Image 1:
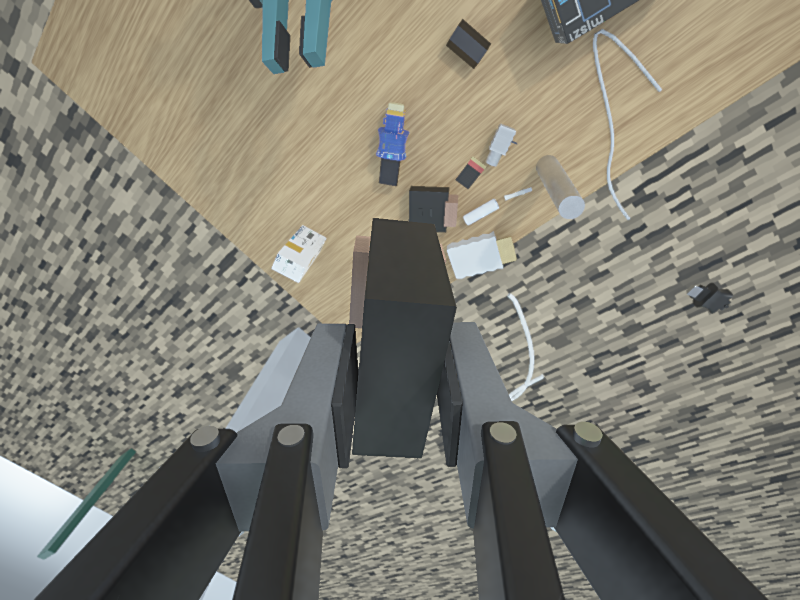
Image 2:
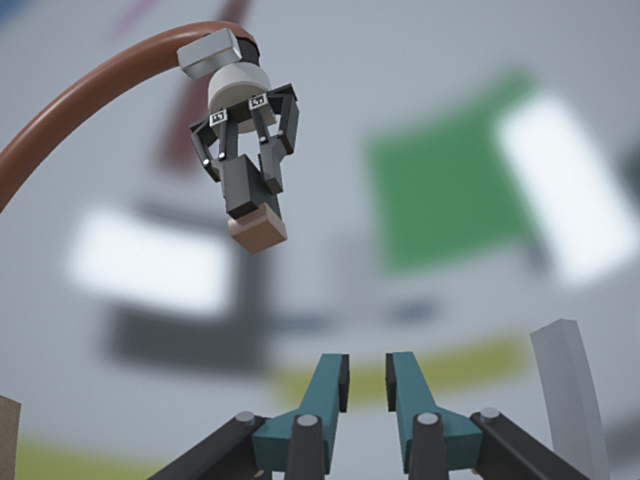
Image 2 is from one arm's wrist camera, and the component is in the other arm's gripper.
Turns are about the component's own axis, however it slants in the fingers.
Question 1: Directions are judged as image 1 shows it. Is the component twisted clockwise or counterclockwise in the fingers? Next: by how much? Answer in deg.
clockwise, 7 degrees
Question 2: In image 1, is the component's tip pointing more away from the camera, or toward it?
away
